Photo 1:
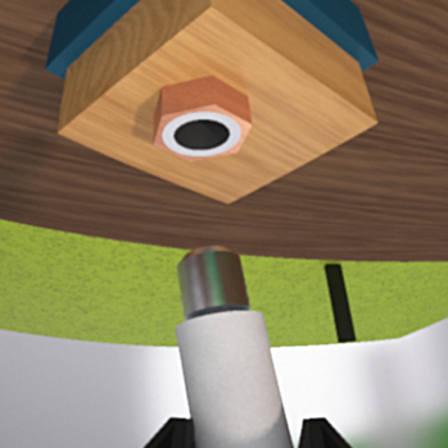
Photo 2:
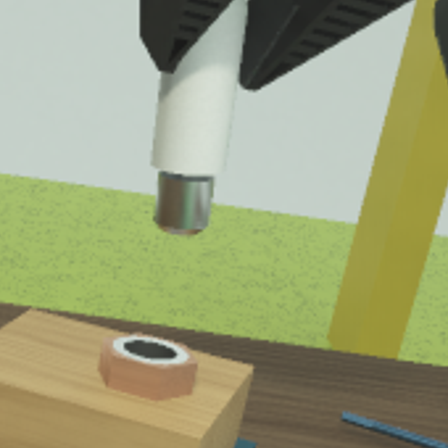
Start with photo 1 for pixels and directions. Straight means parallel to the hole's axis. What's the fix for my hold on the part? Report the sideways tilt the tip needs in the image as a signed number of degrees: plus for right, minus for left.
5°

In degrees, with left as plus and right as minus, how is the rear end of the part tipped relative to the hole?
-5°

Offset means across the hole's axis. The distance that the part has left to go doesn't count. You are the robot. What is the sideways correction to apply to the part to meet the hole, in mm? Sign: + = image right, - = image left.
+0.6 mm

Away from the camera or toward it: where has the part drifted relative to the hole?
Toward it
